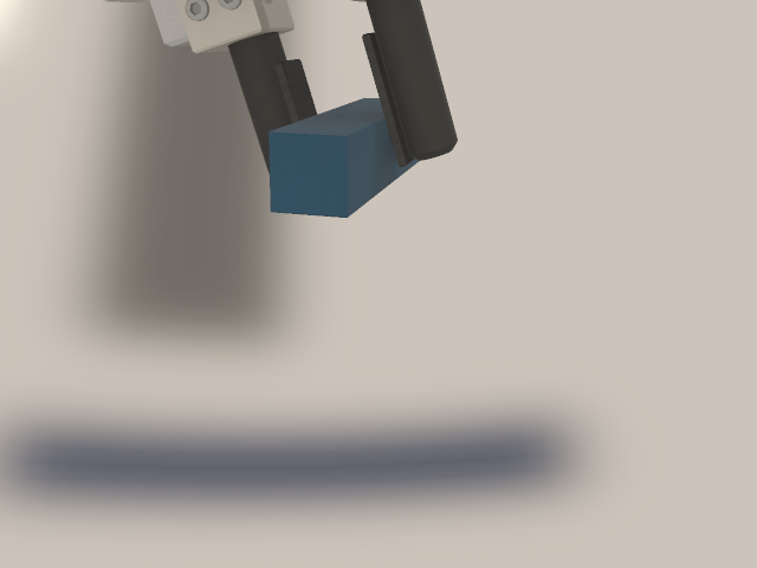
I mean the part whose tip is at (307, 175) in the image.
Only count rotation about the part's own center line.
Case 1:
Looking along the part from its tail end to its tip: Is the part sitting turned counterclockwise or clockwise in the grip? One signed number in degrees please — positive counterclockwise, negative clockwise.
17.8
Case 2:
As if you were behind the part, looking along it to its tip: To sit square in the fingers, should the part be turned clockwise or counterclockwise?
clockwise
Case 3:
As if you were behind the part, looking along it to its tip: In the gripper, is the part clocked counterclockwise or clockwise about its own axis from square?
counterclockwise
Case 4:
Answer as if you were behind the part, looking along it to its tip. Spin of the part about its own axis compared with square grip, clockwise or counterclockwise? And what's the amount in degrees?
counterclockwise, 17.8°
